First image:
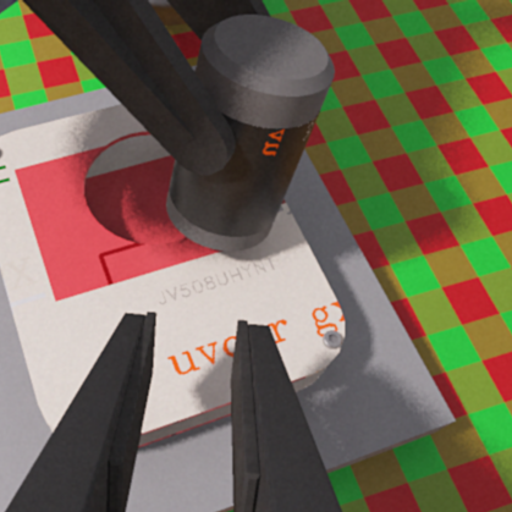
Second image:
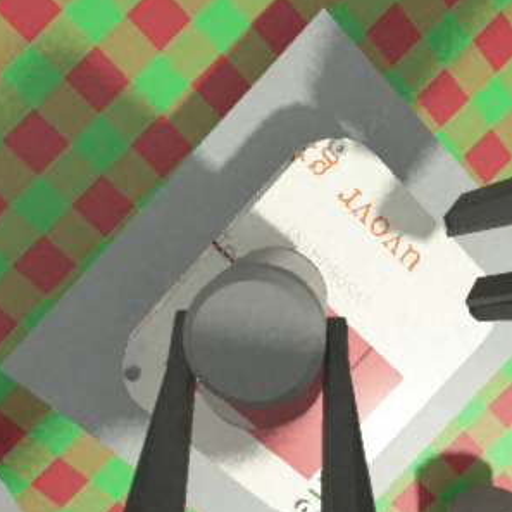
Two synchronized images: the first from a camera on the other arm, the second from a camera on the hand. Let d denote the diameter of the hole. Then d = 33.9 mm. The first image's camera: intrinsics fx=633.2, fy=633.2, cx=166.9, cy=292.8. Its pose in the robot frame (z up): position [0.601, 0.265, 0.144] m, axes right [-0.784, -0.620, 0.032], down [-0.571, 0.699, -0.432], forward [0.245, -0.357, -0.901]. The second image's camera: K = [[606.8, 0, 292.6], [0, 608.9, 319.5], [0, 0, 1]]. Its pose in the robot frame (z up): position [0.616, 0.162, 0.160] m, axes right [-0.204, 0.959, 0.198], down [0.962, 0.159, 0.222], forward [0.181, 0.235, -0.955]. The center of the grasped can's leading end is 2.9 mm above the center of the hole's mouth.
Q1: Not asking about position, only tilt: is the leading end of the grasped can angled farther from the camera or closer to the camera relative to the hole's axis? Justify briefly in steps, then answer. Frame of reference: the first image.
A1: Leading end at (217, 216)
30 mm back along its center line: (251, 110)
If it were straight, that would be at (233, 133)
The difference has a component of 28.1 px farther from the camera
At about 3.96 px/mm, that's 28.1 / 3.96 = 7.1 mm
Its rear end leans asin(7.1 / 30) = 14° that way, so its leading end points closer to the camera
Answer: Closer

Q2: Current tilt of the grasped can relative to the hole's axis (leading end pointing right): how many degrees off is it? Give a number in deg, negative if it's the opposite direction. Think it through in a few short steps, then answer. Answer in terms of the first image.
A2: Leading end at (217, 216)
30 mm back along its center line: (251, 110)
If it were straight, that would be at (233, 133)
The difference has a component of 16.6 px right
At about 5.08 px/mm, that's 16.6 / 5.08 = 3.3 mm
Its rear end leans asin(3.3 / 30) = 6° that way, so its leading end points left
Answer: -6

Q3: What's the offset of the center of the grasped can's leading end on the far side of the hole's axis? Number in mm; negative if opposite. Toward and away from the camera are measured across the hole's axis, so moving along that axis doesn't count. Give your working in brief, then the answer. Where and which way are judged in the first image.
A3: The first image: leading end at (217, 216), hole at (152, 185)
The second image: leading end at (275, 297), hole at (263, 368)
Let g be the gap along the axis, d the offset away from the first image's camera, and s the offset to the right in the first image
s ≈ 16.6 mm
In the first image it looks -7.0 mm out along the axis: 0.58 g + 0.81 d - 0.07 s = -7.0
In the second image it looks 10.4 mm across the axis (right is positive): -1.0 d + 0.07 s = 10.4
Solving: g = 2.8 mm, d = -9.2 mm
Answer: -9.2
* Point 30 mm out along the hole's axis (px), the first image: (153, 99)
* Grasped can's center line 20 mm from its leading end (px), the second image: (267, 314)
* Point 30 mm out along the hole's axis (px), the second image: (285, 411)
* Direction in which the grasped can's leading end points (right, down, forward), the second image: [0.06, -0.21, 0.98]
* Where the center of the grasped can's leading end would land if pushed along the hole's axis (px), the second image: (273, 295)
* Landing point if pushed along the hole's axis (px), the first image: (216, 223)
